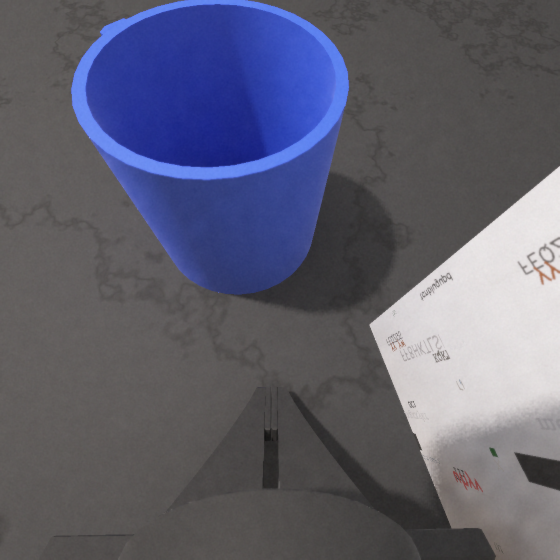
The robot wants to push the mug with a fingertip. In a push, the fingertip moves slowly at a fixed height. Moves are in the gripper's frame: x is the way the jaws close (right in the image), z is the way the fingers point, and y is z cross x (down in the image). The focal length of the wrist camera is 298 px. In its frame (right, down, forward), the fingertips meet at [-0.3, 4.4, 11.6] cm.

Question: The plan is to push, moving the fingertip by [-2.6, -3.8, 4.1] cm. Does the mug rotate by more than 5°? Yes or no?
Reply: Yes

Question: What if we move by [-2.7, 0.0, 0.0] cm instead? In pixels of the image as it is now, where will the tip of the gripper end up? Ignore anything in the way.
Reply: [201, 392]
